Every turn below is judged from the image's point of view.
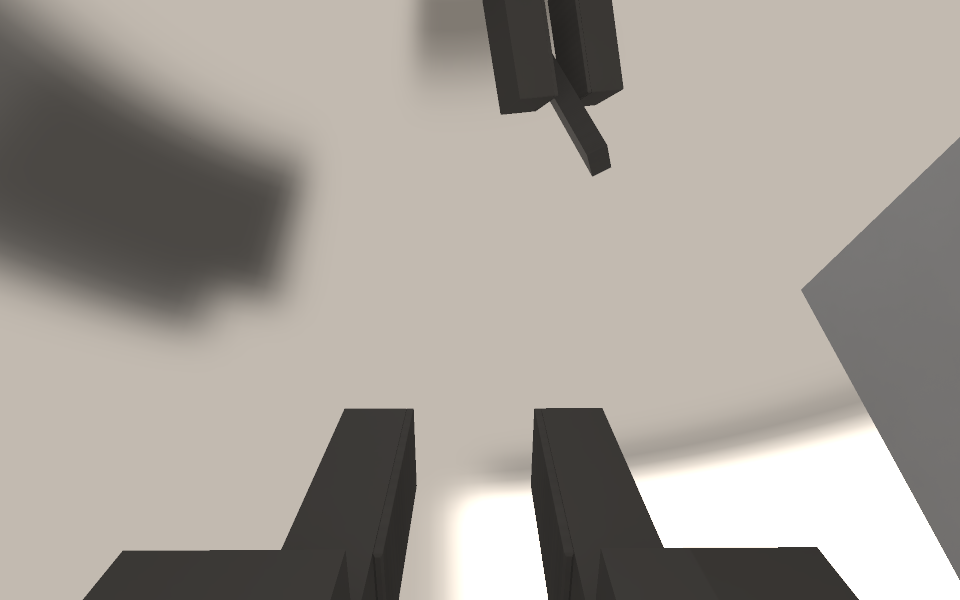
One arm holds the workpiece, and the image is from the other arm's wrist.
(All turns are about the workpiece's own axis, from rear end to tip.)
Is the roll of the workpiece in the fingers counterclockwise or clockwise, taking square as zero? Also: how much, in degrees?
Counterclockwise, 29 deg
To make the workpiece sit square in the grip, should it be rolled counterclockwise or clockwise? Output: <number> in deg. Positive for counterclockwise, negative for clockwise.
-29
